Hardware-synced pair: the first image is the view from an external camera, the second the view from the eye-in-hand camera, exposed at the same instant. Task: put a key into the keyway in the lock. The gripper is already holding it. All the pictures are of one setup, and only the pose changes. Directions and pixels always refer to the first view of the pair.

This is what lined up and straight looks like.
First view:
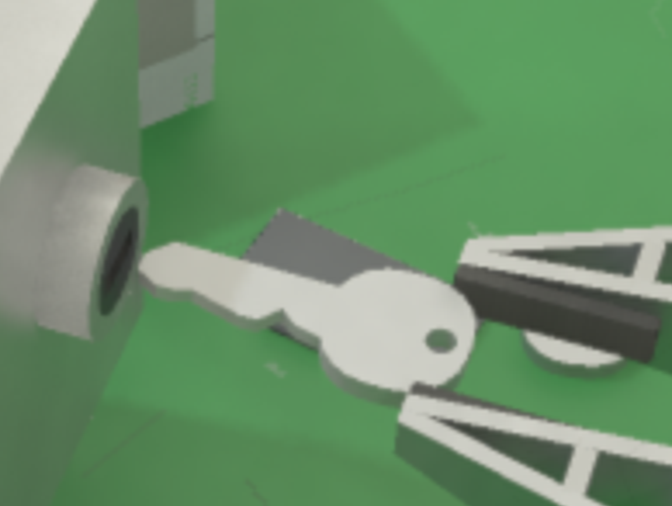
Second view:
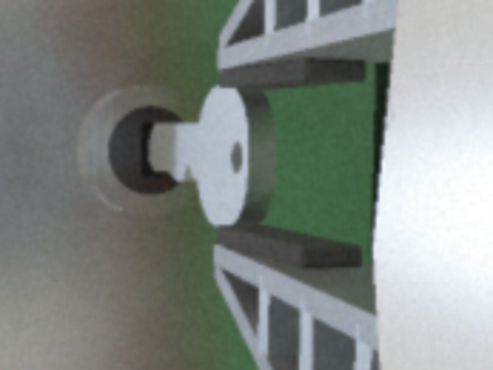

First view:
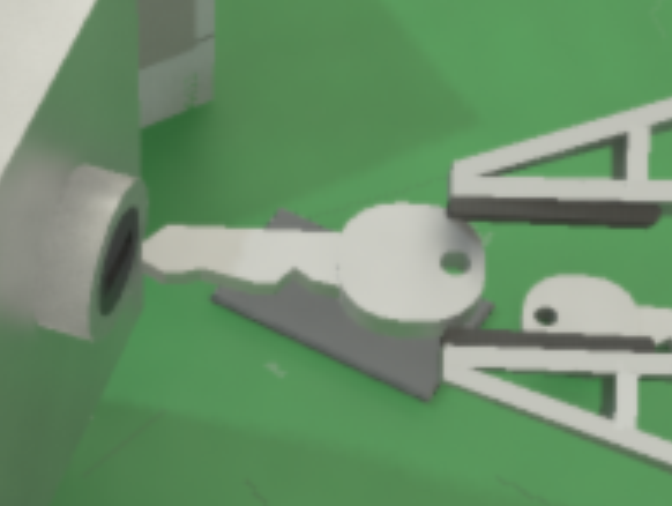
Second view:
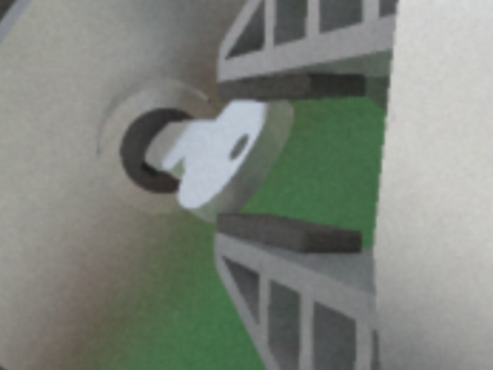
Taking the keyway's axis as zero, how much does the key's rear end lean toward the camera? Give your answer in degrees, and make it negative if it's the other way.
-12
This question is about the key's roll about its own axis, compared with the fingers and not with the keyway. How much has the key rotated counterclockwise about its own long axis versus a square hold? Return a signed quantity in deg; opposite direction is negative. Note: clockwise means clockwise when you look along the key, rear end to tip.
-32
